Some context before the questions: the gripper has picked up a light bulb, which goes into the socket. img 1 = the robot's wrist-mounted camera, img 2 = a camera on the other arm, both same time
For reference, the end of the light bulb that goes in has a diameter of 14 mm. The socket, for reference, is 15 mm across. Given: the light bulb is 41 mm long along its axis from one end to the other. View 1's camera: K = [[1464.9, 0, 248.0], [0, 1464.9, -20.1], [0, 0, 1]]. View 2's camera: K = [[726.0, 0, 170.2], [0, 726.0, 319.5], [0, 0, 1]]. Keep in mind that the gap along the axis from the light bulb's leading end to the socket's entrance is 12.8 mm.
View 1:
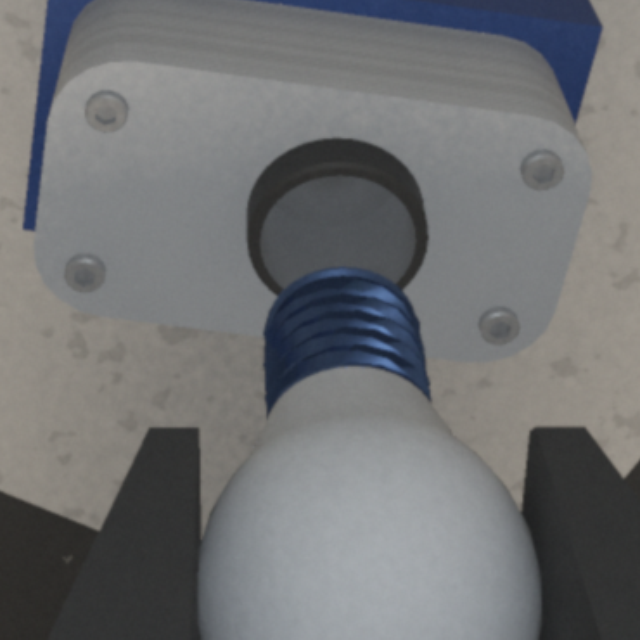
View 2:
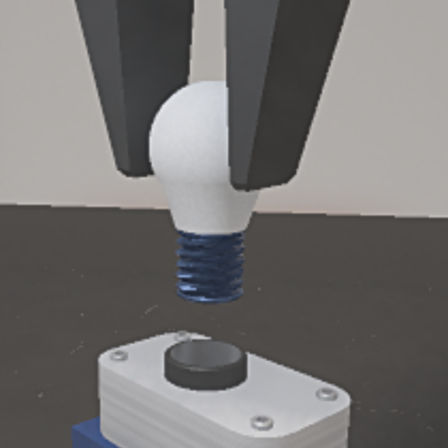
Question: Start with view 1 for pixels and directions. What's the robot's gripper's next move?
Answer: It's lined up and straight, so push it straight in.
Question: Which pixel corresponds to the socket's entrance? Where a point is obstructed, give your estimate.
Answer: (337, 242)
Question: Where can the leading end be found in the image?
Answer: (341, 326)
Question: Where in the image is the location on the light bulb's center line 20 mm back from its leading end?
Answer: (357, 491)
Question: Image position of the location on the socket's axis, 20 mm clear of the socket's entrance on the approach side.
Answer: (351, 378)
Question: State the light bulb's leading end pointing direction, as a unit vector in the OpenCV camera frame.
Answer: [0.00, -0.41, 0.91]
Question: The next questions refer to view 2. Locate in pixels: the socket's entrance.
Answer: (205, 352)
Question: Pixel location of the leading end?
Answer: (209, 294)
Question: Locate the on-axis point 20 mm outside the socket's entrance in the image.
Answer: (207, 260)
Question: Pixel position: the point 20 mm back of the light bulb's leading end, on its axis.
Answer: (211, 196)
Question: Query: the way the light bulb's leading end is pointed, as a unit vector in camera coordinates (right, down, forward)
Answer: [0.00, 0.95, 0.32]
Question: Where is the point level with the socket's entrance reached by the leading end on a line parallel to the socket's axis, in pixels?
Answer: (208, 353)
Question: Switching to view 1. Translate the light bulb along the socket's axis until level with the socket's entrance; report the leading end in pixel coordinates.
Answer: (333, 244)
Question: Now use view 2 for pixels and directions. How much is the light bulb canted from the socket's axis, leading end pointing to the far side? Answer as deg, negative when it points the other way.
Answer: 0
